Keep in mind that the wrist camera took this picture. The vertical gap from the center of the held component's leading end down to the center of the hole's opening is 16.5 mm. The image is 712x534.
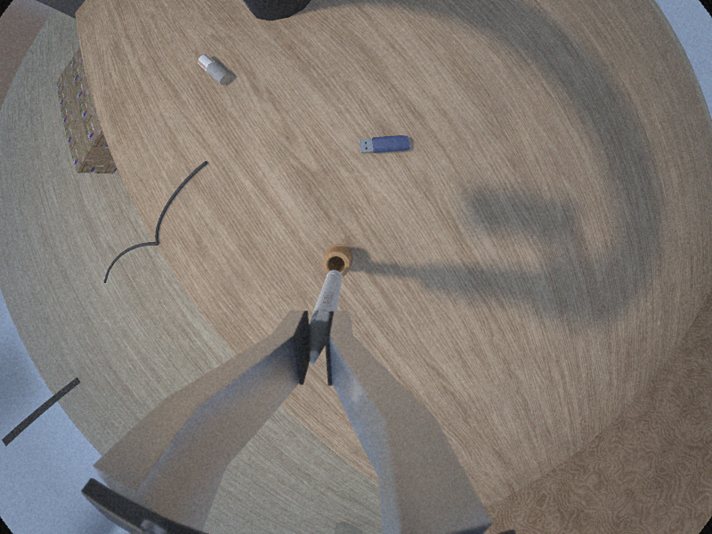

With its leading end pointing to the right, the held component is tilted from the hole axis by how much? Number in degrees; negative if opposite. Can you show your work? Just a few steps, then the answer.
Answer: Leading end at (334, 277)
50 mm back along its center line: (328, 299)
If it were straight, that would be at (327, 298)
The difference has a component of 1.6 px to the right
At about 1.61 px/mm, that's 1.6 / 1.61 = 1.0 mm
Its back end leans asin(1.0 / 50) = 1° that way, so its leading end points to the left
Final answer: -1

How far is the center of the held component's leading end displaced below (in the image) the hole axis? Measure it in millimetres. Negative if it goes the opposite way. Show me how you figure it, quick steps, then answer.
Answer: Leading end at (334, 277), hole at (336, 265)
Gap along the axis ≈ 16.5 mm
Pushed straight in, it lands at (336, 272)
Its miss has a component of 7.1 px toward the bottom of the picture
Scale that way ≈ 1.14 px/mm
Offset = 7.1 / 1.14 = 6.2 mm
Final answer: 6.2
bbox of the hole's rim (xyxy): [327, 256, 344, 273]
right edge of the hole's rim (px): (344, 265)
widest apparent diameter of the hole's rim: 17 px
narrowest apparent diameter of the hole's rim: 17 px
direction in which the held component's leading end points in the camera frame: [-0.01, -0.23, 0.97]
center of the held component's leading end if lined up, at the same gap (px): (334, 269)
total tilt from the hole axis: 1°
